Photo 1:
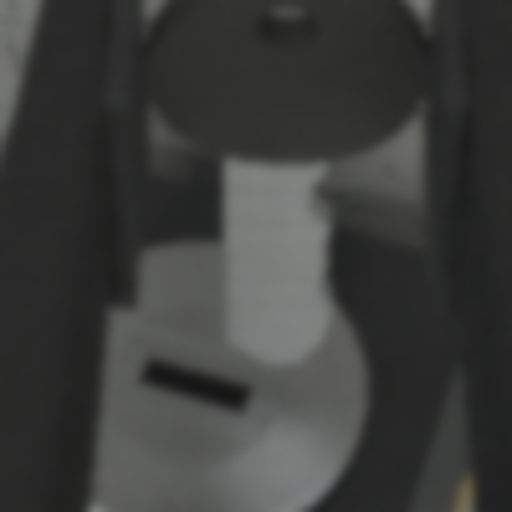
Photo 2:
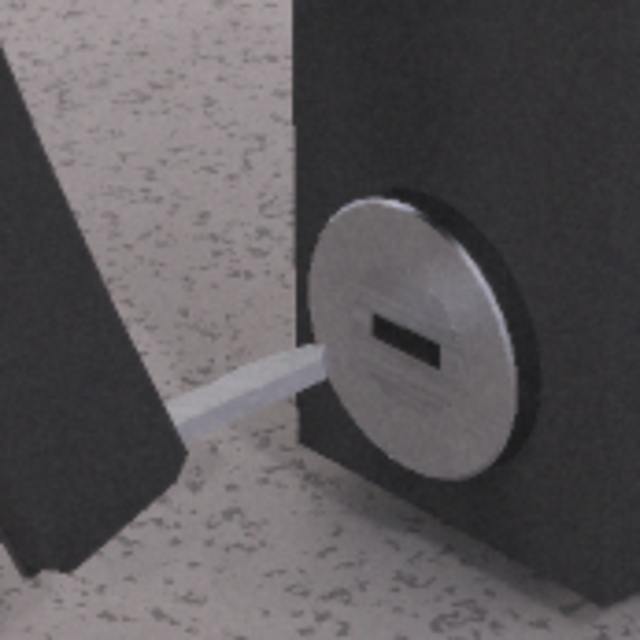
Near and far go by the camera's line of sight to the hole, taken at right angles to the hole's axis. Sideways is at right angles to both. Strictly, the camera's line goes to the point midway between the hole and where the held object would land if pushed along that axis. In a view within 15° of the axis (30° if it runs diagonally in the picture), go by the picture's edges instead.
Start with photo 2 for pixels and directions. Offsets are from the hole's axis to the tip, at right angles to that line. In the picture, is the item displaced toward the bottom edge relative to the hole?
No

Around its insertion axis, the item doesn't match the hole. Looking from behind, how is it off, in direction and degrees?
Counter-clockwise by 18°

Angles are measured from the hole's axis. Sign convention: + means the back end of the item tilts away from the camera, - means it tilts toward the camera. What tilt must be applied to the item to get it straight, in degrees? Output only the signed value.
-2

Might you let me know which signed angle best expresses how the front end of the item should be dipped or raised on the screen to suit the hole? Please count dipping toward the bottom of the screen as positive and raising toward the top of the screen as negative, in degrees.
+2°

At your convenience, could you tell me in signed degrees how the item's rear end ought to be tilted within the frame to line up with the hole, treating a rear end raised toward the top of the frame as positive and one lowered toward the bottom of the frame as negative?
+2°

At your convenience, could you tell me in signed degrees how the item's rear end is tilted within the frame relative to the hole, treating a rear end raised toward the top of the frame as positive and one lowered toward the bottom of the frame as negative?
-2°

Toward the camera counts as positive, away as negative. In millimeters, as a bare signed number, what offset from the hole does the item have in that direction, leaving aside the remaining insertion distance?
-7

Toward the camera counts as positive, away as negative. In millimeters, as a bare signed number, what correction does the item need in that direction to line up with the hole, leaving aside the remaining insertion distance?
7

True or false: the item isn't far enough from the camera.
False
